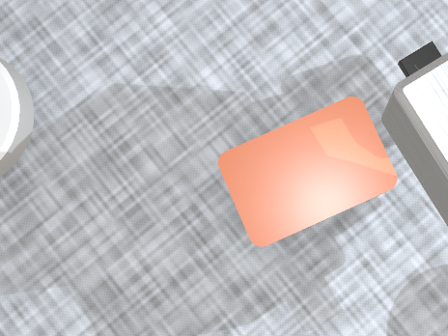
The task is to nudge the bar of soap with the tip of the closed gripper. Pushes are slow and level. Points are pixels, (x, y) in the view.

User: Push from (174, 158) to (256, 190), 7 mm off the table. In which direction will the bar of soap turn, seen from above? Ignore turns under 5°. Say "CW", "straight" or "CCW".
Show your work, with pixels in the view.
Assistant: In the view, it goes mostly right.
The center of mass is at (308, 172).
The push's line passes below the center of mass.
Pushing right, below the center of mass, turns it counterclockwise.
Answer: CCW
